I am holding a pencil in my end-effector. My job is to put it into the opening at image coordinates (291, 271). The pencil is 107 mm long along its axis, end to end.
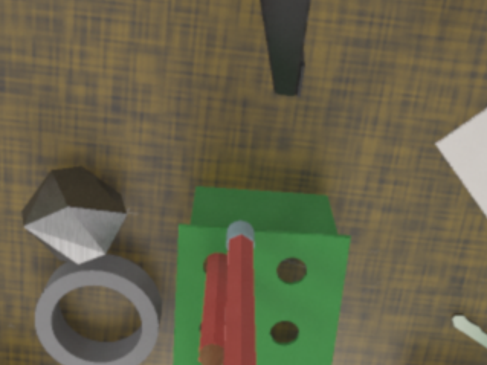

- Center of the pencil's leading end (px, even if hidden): [240, 231]
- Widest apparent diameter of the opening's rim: 31 px
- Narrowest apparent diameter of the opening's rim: 27 px
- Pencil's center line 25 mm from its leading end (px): [240, 267]
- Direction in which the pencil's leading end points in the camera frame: [0.00, -0.41, 0.91]
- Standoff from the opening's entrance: 6.6 mm
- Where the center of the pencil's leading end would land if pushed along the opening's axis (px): [240, 223]
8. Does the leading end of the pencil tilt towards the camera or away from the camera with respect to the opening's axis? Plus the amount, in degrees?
0°
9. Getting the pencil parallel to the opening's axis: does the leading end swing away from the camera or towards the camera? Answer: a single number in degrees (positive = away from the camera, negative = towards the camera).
0
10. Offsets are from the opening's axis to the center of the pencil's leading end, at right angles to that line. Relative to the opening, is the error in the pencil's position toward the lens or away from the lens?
Toward the lens
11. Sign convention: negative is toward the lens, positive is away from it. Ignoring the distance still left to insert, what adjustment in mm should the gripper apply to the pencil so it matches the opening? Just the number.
19.4
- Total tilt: 0°
